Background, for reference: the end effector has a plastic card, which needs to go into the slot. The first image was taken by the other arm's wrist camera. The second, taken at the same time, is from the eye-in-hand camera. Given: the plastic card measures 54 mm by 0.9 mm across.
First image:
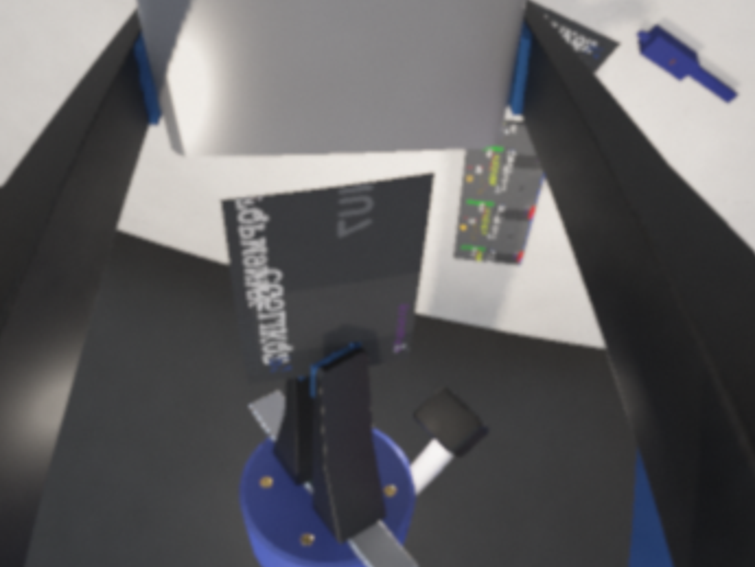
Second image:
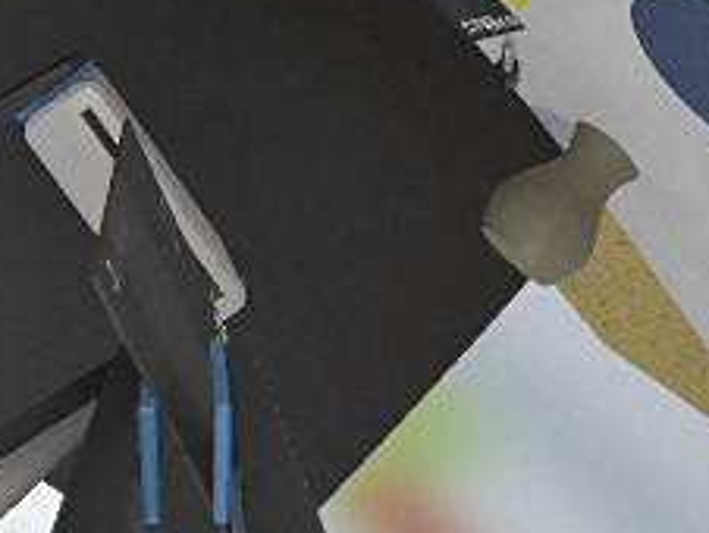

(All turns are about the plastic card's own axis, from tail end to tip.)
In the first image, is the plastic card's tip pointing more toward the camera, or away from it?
Toward

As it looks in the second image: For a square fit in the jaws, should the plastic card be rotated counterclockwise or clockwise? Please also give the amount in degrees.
Clockwise, 22°

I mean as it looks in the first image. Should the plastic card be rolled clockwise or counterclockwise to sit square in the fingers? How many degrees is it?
Counterclockwise, 22°
